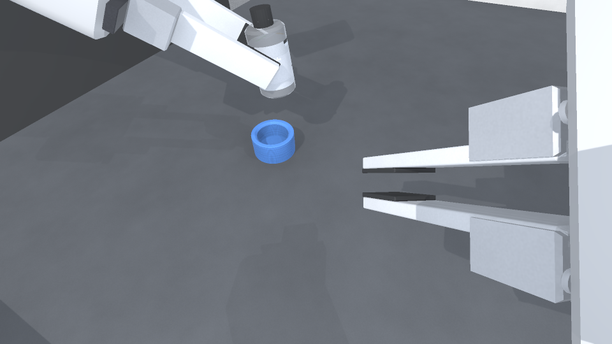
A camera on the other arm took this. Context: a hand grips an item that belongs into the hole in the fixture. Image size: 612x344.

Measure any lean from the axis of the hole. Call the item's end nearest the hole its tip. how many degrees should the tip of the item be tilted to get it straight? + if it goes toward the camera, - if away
-6°
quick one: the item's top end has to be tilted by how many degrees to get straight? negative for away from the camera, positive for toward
+6°
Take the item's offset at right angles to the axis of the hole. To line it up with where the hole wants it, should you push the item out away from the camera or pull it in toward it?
Push out
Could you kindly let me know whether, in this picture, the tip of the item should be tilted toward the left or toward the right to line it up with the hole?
The tip should be tilted toward the left.
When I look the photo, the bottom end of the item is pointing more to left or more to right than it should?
right
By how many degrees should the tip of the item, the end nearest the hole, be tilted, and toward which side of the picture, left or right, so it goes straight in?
5° to the left
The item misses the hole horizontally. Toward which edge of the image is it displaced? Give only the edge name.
right
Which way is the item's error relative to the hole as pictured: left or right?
Right
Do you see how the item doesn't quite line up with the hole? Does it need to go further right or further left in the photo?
It needs to go further left.
